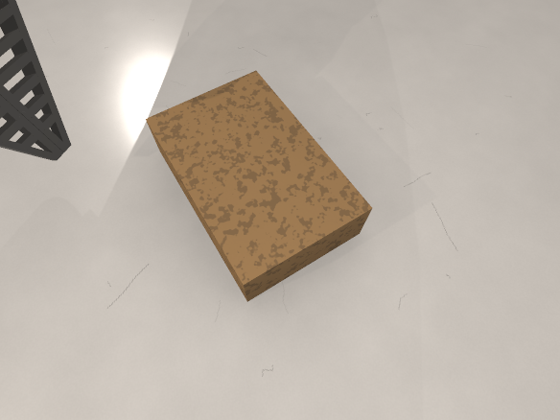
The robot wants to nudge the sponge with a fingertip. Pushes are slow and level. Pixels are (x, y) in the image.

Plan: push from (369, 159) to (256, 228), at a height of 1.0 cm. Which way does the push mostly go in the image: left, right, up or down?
left

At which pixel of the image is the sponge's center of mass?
(252, 176)

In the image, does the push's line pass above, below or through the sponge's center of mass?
Below it

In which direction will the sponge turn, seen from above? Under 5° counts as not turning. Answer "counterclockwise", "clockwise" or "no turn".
clockwise
